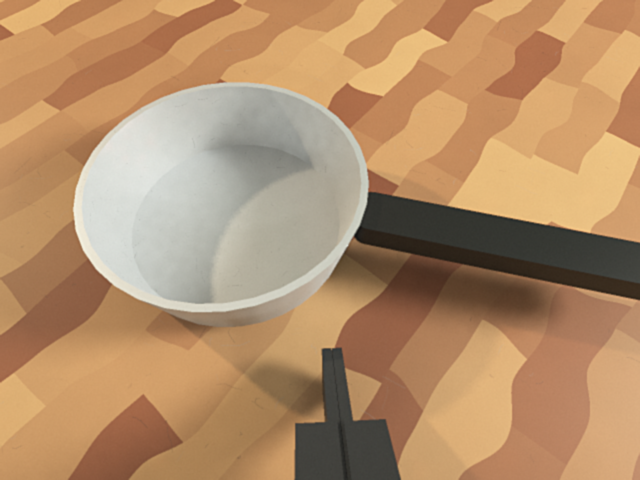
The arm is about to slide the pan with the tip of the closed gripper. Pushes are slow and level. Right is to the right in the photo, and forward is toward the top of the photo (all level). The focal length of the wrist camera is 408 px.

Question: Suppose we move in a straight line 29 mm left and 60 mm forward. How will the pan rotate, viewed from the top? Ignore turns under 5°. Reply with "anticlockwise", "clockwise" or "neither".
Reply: neither

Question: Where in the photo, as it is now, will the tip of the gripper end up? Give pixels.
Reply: (274, 251)

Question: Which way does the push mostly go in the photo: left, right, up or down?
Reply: up

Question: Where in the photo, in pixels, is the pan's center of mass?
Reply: (255, 212)
